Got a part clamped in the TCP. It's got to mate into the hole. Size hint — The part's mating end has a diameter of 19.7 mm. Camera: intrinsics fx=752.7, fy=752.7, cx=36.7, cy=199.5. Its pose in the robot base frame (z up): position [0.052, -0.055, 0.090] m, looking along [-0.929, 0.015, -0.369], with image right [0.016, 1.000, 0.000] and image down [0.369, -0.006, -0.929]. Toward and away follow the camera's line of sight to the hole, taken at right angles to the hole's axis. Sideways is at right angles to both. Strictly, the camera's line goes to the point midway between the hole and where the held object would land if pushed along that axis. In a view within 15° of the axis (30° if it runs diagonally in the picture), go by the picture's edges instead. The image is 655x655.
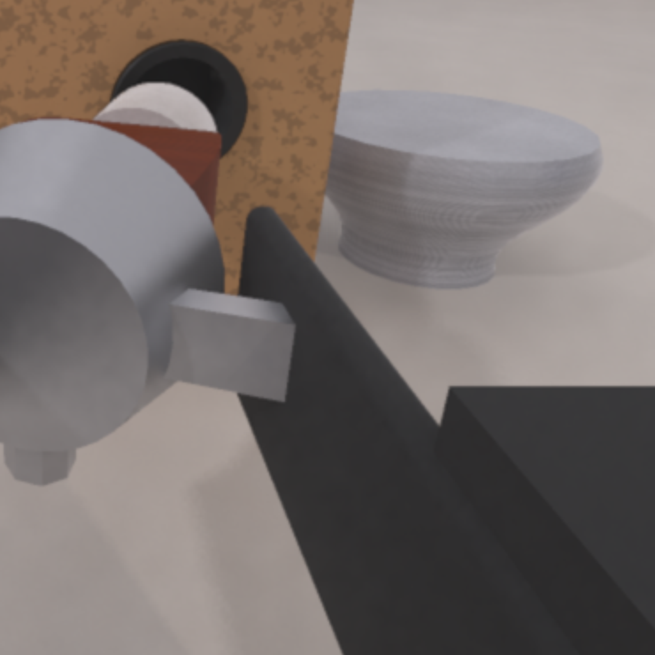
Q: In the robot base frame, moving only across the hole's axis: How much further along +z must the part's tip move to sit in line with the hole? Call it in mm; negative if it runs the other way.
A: 0
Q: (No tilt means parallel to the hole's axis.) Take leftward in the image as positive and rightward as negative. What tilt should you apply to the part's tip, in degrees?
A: 15.9°
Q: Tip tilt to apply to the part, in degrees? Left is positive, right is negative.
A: +15.9°
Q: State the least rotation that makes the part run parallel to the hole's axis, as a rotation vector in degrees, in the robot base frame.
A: [0, 0, 19]
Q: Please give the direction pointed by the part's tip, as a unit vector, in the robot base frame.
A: [-0.94, 0.35, -0.01]
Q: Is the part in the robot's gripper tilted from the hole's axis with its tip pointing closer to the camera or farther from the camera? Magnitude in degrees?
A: 11.3° farther
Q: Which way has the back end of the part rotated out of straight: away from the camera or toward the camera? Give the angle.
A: Toward the camera, 11.3°
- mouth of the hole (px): (179, 111)
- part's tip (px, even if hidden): (162, 133)
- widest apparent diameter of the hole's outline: 110 px
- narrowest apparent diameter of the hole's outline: 101 px
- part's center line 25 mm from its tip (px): (129, 180)
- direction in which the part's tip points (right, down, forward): [0.33, -0.34, 0.88]
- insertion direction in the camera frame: [0.00, -0.37, 0.93]
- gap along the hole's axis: 13 mm
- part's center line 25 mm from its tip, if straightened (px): (190, 185)
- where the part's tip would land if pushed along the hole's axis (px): (151, 113)
